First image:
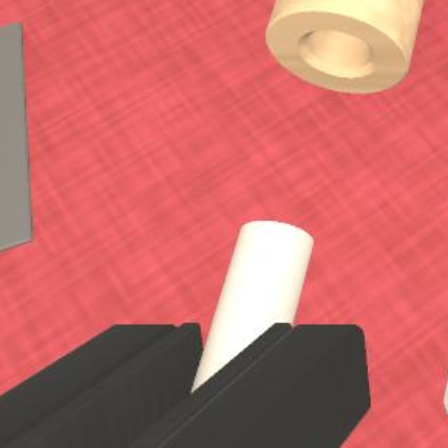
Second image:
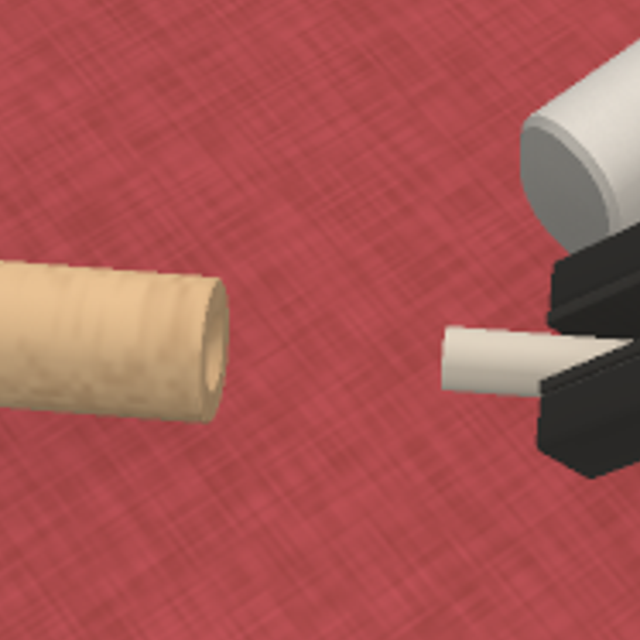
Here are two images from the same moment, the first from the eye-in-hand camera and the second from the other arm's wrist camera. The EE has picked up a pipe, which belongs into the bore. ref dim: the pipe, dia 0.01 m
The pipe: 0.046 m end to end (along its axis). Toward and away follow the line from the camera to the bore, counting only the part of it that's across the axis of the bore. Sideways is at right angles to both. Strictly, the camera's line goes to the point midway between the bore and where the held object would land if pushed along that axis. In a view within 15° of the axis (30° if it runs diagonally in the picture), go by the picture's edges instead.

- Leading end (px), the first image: (277,236)
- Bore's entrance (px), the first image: (338,54)
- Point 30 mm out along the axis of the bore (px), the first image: (296,207)
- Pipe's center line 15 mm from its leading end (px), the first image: (250,332)
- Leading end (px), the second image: (444,358)
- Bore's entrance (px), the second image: (214,350)
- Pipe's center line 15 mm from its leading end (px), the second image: (540,365)
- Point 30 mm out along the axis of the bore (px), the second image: (403,365)
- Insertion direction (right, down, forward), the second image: [-1.00, -0.08, 0.02]
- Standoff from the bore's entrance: 36.6 mm
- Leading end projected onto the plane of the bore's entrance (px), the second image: (212,340)
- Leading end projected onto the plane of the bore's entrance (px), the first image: (332,43)

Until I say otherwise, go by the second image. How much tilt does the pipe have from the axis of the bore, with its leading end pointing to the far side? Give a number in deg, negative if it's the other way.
0

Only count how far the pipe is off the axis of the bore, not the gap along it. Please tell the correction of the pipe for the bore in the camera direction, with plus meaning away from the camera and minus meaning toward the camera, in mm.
+2.7 mm

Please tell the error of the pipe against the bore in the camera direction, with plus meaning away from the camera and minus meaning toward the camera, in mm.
-2.7 mm

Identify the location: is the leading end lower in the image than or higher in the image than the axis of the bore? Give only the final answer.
Higher

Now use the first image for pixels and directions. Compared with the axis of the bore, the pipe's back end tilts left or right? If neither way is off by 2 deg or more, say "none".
none
